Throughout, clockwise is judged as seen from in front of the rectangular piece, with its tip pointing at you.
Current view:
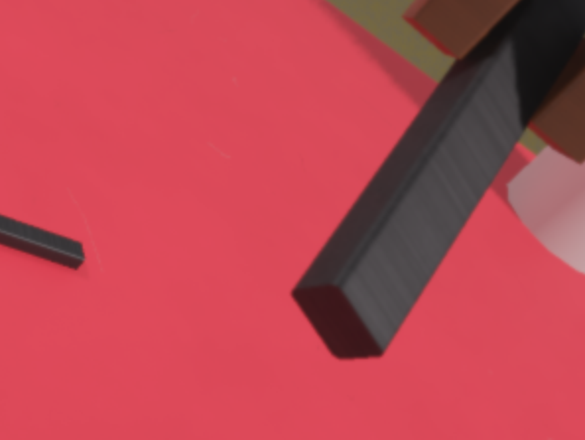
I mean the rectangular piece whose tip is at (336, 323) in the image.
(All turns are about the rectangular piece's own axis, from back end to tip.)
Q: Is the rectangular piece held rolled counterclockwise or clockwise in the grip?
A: Clockwise

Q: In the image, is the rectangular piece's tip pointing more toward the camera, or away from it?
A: Toward
